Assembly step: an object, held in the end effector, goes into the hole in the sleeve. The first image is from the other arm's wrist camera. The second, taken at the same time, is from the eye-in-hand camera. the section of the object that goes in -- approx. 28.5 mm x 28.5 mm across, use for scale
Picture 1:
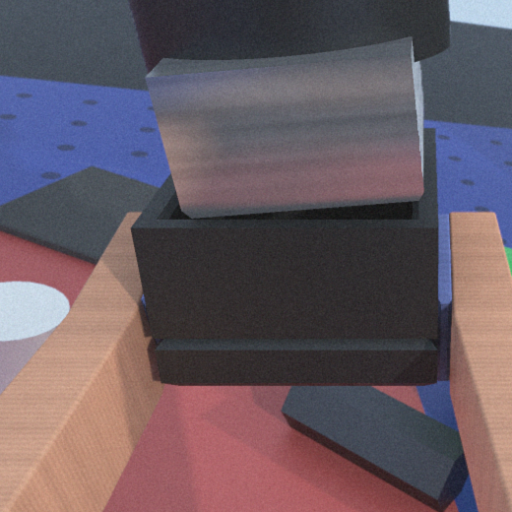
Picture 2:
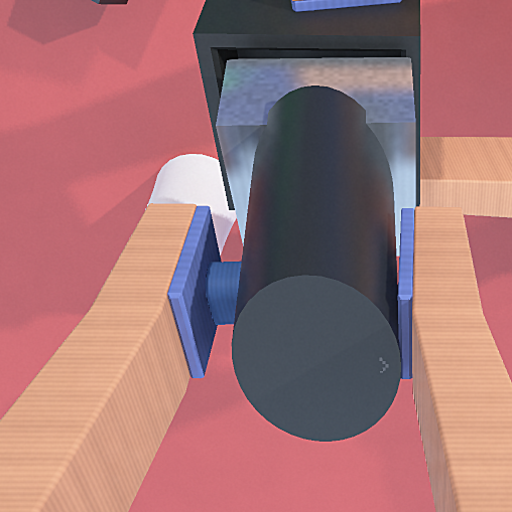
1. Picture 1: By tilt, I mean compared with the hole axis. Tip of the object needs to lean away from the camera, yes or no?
No

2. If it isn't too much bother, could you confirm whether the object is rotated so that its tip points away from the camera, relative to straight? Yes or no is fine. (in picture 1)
Yes

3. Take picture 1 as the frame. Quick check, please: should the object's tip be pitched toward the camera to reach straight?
Yes

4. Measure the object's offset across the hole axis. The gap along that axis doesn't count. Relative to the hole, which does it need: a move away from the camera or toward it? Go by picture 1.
away

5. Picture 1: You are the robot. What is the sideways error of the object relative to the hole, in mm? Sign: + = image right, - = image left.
+1.8 mm

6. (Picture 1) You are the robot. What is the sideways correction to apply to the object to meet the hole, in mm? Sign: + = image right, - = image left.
-1.8 mm

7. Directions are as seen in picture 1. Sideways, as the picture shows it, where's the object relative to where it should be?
Too far right

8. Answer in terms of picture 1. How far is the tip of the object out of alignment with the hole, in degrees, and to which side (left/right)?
5 degrees, right

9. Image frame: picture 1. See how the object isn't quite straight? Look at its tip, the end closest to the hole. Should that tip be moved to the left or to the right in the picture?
Left

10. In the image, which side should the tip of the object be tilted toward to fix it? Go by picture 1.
Left
